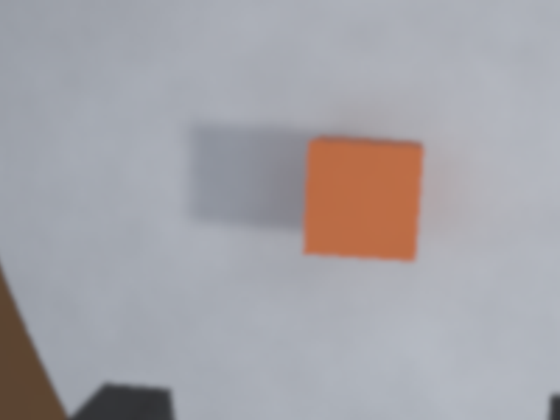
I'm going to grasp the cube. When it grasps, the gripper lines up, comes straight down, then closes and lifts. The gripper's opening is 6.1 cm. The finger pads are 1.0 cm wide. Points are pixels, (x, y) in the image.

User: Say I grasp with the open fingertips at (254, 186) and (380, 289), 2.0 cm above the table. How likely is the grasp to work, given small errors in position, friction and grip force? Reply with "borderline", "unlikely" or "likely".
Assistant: unlikely
